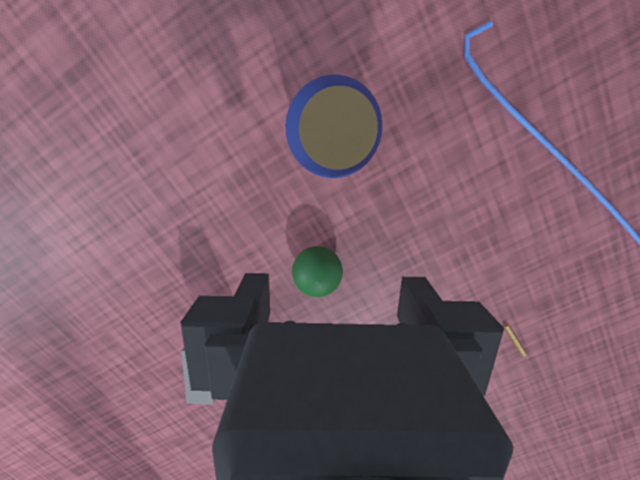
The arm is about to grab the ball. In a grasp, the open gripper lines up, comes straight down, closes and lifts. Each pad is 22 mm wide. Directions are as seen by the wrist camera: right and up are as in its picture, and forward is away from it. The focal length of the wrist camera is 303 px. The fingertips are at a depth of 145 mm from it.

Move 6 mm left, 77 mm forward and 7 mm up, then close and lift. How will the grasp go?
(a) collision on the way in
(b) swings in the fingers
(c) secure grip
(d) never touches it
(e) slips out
c

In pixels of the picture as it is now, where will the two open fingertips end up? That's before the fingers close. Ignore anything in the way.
(278, 264) and (362, 266)

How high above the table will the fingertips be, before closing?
16 mm
